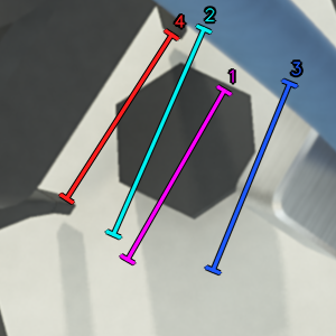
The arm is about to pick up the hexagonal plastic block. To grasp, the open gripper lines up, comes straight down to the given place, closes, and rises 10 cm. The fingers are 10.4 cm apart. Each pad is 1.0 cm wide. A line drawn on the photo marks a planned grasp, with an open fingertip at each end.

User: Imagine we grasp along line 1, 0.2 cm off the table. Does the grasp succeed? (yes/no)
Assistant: yes
